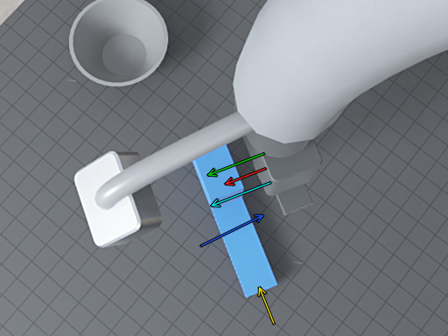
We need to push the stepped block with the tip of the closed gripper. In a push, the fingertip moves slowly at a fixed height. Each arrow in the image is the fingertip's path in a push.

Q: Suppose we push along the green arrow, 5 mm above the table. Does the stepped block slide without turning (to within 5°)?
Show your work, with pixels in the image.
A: The push goes from (263, 153) to (208, 174).
In the image, it goes mostly left.
The center of mass is at (223, 192).
The push's line passes above the center of mass.
Pushing left, above the center of mass, turns it counterclockwise.
Answer: No.
